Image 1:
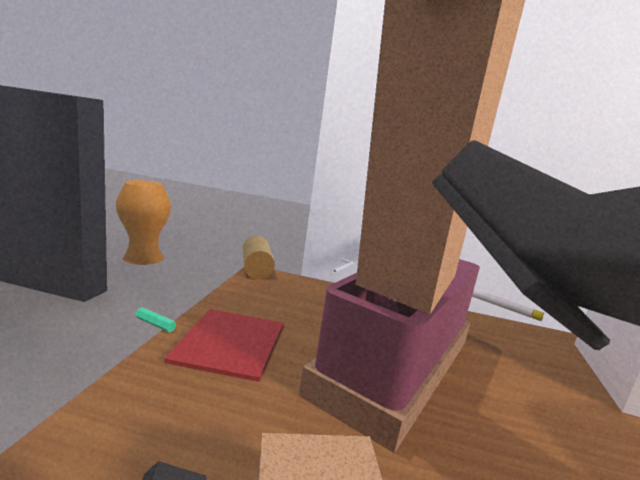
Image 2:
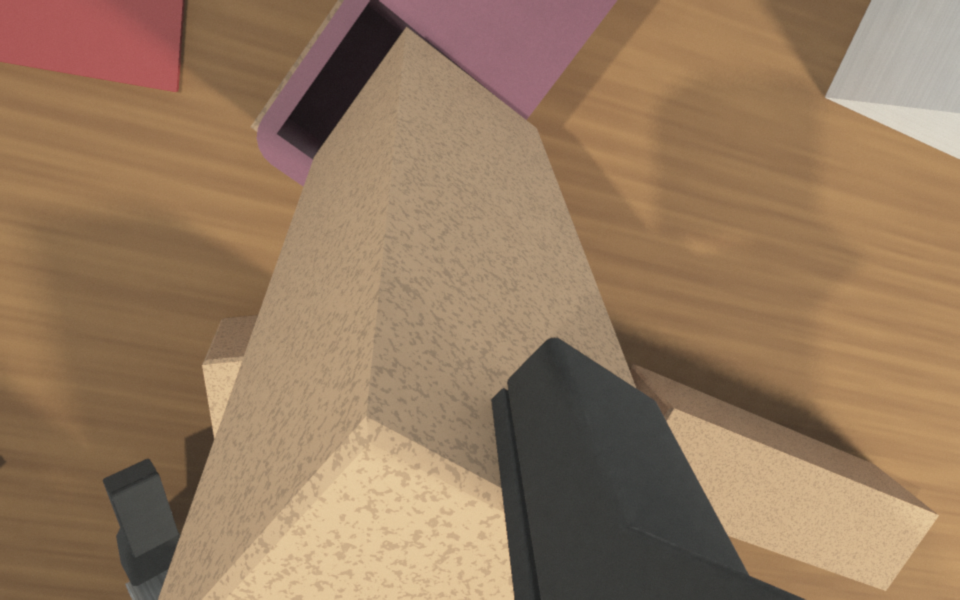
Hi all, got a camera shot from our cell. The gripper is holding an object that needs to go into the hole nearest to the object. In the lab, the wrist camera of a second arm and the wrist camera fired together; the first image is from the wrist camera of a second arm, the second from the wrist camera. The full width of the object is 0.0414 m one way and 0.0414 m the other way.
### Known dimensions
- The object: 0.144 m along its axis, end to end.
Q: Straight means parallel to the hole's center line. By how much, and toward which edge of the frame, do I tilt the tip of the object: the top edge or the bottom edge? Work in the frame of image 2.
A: 13° toward the bottom edge
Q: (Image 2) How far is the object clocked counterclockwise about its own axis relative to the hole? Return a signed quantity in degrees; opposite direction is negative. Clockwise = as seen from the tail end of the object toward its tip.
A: 1
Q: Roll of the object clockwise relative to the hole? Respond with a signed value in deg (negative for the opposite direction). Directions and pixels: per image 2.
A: -1
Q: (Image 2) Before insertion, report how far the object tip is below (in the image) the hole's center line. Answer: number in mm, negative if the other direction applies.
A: 5
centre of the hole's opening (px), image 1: (387, 291)
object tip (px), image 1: (406, 281)
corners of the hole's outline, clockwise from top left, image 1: (335, 288), (370, 271), (435, 293), (409, 317)
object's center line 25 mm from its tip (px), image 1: (413, 242)
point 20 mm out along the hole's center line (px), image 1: (393, 258)
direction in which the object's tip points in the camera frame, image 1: [-0.04, 0.87, 0.48]
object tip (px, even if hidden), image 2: (425, 141)
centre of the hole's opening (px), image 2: (392, 117)
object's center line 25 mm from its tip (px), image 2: (425, 178)
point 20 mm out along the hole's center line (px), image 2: (397, 125)
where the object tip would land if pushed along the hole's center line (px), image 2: (421, 137)
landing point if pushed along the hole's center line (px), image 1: (403, 296)
